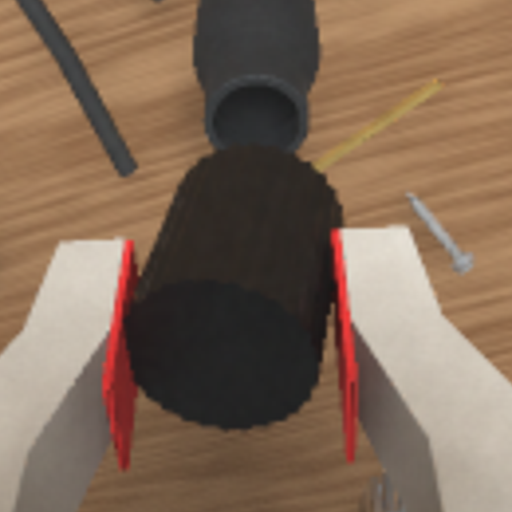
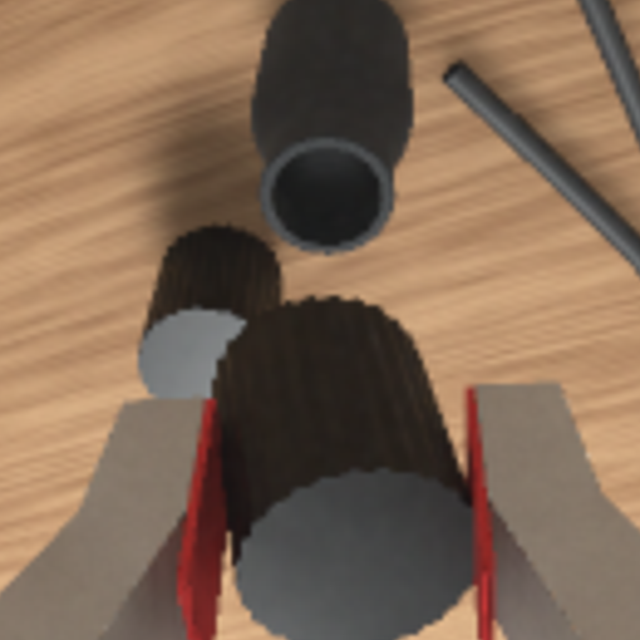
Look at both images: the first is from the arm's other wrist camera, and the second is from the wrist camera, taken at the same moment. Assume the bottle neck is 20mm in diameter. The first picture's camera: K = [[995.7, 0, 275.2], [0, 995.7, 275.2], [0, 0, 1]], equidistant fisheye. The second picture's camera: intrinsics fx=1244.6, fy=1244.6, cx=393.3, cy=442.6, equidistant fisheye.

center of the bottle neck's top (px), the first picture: (256, 122)
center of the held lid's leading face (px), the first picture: (258, 217)
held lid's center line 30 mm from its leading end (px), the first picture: (220, 349)
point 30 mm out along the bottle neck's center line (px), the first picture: (257, 214)
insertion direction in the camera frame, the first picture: [-0.02, -0.62, 0.78]
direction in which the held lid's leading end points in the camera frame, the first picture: [0.15, -0.61, 0.78]
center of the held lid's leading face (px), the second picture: (318, 386)
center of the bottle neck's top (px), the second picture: (327, 197)
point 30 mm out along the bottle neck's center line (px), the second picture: (320, 307)
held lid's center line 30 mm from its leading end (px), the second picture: (358, 554)
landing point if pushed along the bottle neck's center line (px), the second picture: (326, 231)
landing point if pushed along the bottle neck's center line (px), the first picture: (257, 96)
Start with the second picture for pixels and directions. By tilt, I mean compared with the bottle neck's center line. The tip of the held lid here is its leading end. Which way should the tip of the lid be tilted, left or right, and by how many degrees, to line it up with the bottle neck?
Right, 9.6 degrees
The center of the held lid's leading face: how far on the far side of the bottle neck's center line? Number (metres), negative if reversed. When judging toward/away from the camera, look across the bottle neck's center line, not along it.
0.006
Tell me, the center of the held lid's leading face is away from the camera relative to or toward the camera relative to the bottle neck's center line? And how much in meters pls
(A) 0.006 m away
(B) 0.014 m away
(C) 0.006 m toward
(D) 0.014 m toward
A
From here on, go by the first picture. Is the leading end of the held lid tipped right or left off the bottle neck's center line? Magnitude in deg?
right, 9.6 degrees
